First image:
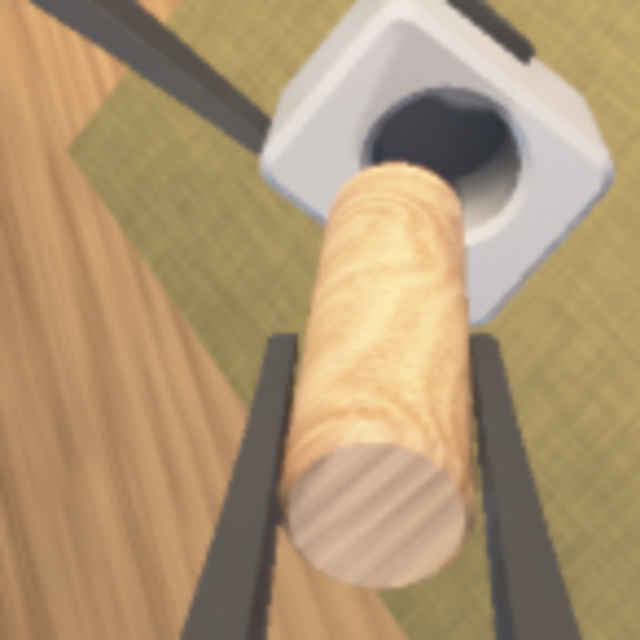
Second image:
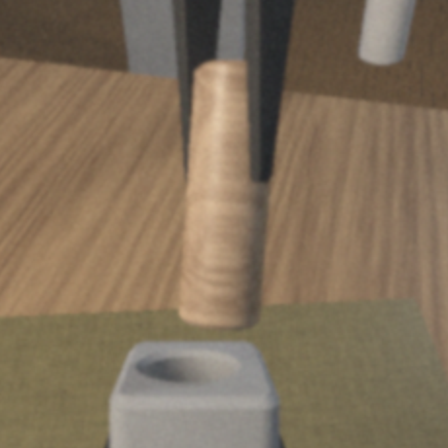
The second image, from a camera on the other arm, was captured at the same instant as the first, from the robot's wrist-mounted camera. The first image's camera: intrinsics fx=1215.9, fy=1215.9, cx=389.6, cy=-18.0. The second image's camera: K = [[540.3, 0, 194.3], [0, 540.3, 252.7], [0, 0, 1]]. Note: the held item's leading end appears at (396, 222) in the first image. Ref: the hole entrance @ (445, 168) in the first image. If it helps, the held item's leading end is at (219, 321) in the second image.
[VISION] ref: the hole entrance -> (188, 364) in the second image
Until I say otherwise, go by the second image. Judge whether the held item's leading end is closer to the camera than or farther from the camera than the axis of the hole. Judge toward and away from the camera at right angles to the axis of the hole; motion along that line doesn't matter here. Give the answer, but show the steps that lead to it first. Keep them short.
The second image: tip at (219, 321), hole at (188, 364)
The first image: tip at (396, 222), hole at (445, 168)
Let g be the gap along the axis, d the offset away from the second image's camera, and s the offset to the right in the second image
s ≈ 7.5 mm
In the second image it looks 10.0 mm out along the axis: 0.95 g + 0.31 d - 0.01 s = 10.0
In the first image it looks -7.7 mm across the axis (right is positive): 0.71 d - 0.7 s = -7.7
Solving: g = 11.7 mm, d = -3.5 mm
So: Closer

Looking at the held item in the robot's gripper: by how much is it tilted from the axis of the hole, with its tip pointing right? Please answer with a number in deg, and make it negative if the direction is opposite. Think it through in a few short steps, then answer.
Tip at (219, 321)
50 mm back along its center line: (234, 110)
If it were straight, that would be at (220, 108)
The difference has a component of 14.6 px right
At about 4.33 px/mm, that's 14.6 / 4.33 = 3.4 mm
Its back end leans asin(3.4 / 50) = 4° that way, so its tip points left
So: -4
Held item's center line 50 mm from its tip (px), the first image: (380, 454)
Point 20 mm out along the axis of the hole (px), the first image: (450, 224)
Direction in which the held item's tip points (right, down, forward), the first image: [0.04, -0.29, 0.96]
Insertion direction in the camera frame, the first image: [0.01, -0.23, 0.97]
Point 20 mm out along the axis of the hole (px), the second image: (188, 285)
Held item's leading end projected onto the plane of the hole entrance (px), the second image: (219, 369)
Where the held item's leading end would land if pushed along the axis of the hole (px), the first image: (397, 190)
